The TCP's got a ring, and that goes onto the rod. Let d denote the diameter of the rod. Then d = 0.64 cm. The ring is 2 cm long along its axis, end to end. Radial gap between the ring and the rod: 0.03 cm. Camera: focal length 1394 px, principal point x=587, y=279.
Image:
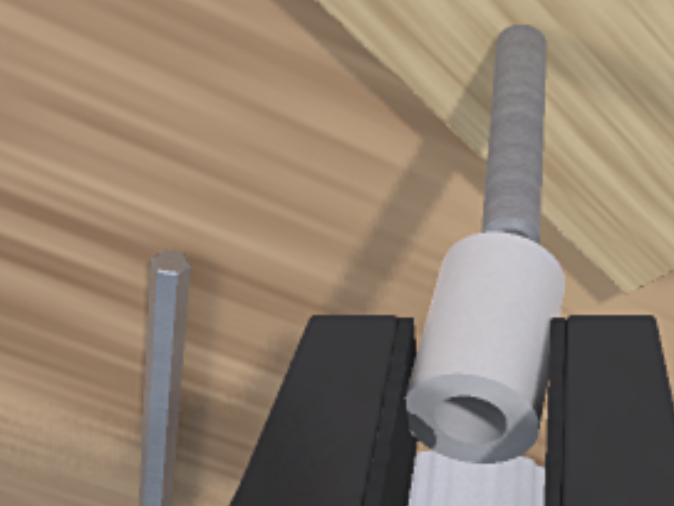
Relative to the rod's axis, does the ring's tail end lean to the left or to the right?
left
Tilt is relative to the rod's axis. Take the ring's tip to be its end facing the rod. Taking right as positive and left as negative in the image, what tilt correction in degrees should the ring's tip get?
-7°
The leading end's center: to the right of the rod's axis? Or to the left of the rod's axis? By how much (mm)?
0 mm
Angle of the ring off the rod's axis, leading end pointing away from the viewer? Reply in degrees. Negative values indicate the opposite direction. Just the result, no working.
0
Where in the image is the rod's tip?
x=510, y=244
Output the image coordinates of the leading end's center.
x=503, y=276
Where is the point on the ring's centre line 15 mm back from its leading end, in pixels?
x=479, y=383
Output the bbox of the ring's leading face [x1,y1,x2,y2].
[442, 230, 565, 320]
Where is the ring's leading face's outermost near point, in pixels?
x=506, y=230
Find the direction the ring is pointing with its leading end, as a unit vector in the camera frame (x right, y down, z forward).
[0.12, -0.69, 0.71]
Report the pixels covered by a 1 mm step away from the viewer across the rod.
6.7
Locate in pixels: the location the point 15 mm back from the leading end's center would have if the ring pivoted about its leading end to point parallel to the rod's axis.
x=497, y=385
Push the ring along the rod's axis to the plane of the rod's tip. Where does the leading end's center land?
x=506, y=239
